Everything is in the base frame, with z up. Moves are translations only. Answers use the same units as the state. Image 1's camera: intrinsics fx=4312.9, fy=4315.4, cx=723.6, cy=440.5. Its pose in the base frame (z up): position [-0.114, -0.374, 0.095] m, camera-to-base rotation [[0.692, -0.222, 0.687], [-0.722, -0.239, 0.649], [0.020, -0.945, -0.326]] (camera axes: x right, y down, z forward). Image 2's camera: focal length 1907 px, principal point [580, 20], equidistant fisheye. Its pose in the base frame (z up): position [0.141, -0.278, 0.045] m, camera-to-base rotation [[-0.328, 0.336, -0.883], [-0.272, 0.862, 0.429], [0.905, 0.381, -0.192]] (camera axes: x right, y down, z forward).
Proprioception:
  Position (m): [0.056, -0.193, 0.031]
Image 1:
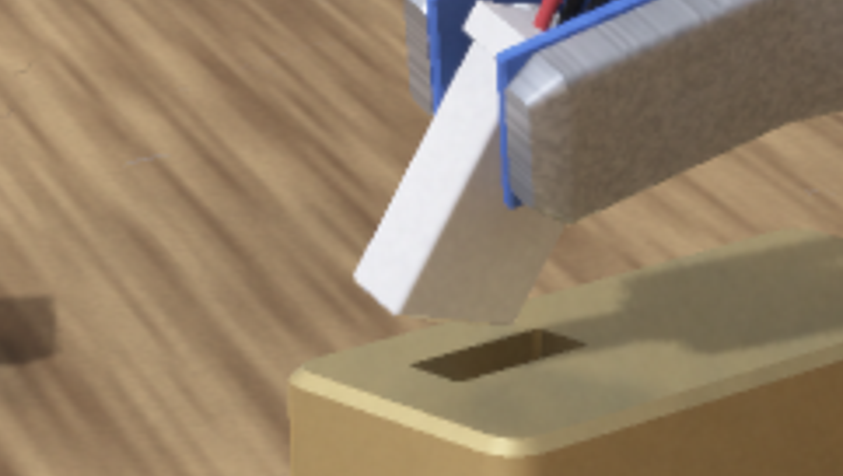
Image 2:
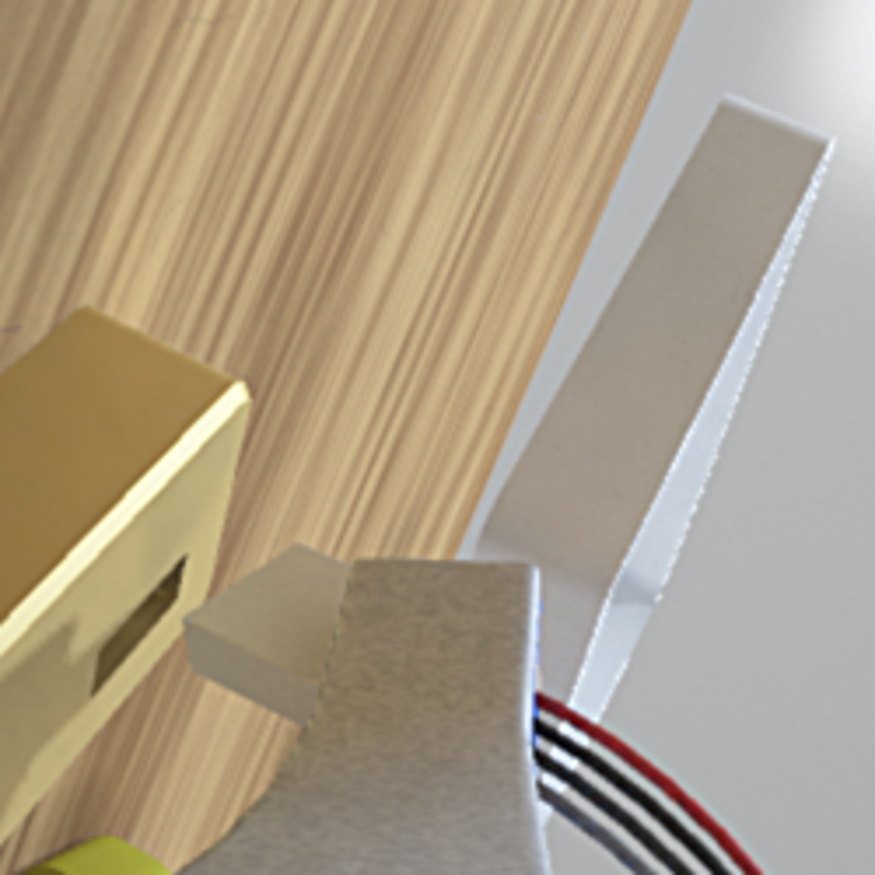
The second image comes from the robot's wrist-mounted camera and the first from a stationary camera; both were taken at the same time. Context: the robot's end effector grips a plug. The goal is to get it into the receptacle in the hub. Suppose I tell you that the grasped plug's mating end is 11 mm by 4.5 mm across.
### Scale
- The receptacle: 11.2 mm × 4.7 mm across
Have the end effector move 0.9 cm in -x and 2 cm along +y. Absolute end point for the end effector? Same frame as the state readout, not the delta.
[0.047, -0.173, 0.031]
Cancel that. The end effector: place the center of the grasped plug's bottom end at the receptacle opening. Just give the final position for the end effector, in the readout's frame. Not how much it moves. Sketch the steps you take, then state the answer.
Now at [0.056, -0.193, 0.031]
Move by [0.006, 0.000, -0.005]
x: 0.056 + 0.006 = 0.062
y: -0.193 + 0.000 = -0.193
z: 0.031 - 0.005 = 0.026
So: [0.062, -0.193, 0.026]
